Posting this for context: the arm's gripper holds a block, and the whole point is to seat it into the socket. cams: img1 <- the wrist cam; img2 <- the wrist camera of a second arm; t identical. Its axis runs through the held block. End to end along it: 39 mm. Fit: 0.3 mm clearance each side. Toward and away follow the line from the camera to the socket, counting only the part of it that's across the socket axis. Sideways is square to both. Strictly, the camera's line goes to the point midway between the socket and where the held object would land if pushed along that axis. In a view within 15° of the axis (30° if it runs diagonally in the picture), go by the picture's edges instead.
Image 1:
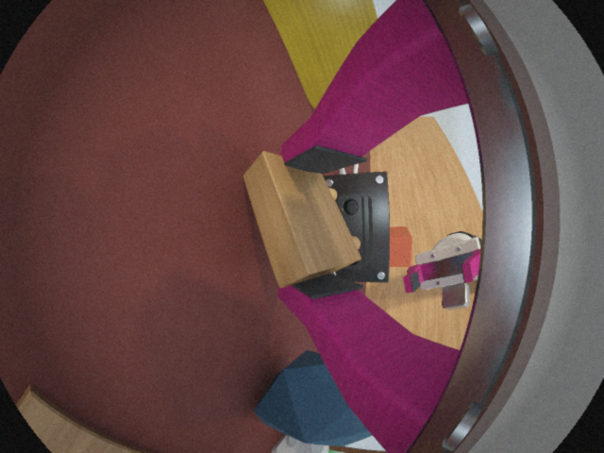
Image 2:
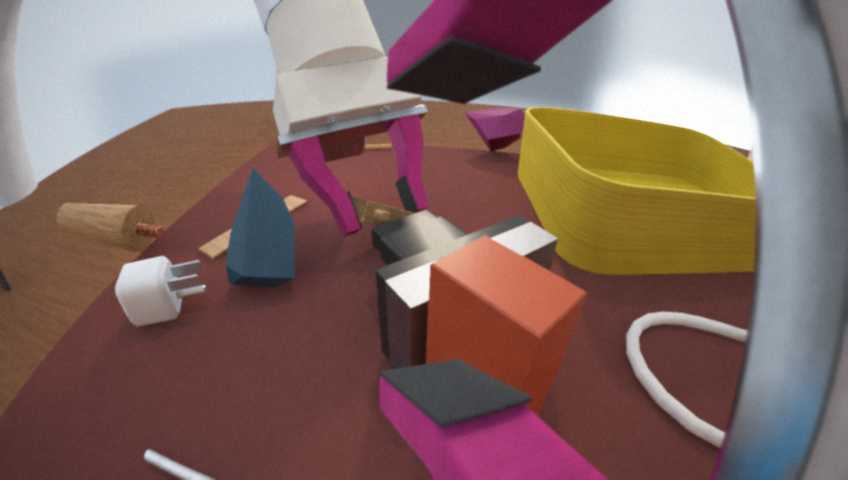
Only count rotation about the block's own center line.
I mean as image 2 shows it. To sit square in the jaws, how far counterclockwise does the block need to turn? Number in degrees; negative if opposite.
30
